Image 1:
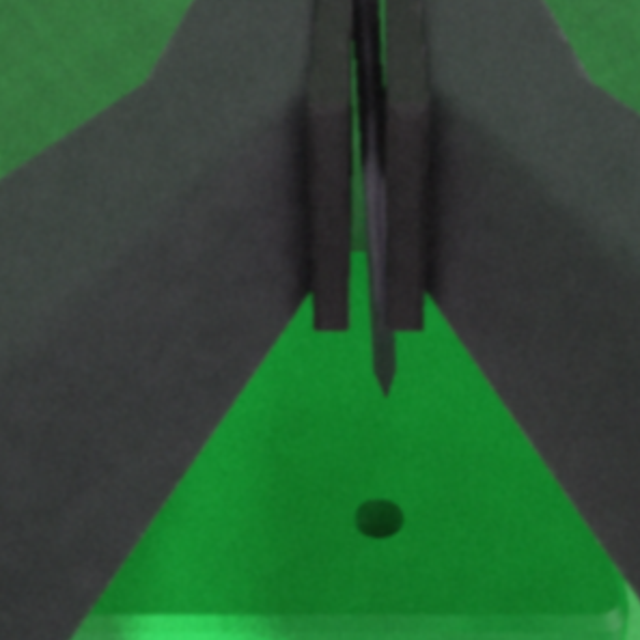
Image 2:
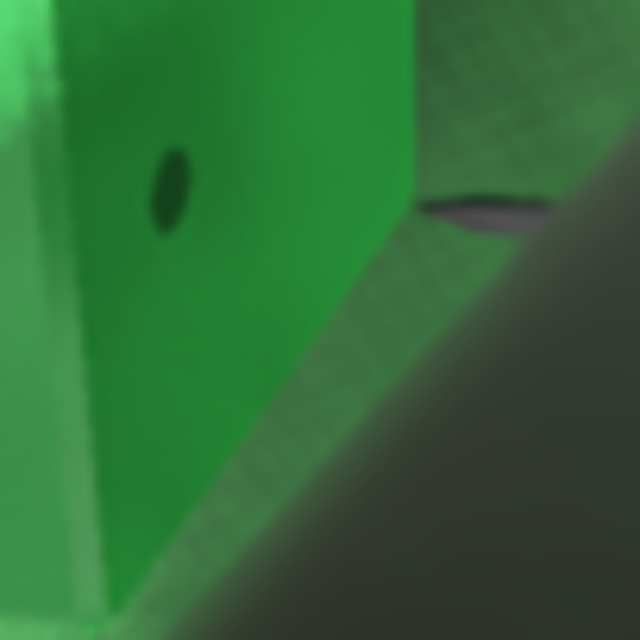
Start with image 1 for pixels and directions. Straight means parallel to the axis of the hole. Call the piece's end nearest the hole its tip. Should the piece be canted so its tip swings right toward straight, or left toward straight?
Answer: Left
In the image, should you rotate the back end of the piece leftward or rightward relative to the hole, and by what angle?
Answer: Rightward, 3°
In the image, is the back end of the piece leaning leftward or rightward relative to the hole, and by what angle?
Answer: Leftward, 3°
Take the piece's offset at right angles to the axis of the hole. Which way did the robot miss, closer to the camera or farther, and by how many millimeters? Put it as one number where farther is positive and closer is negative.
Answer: +3 mm
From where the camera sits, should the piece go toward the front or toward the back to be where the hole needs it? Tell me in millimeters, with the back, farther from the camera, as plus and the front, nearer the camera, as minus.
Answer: -3 mm
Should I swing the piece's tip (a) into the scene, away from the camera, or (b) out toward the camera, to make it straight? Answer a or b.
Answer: b
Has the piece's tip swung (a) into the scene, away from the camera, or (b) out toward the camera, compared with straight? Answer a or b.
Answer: a
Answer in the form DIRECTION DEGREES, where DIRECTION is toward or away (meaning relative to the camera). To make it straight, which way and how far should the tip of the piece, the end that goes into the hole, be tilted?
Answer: toward 2
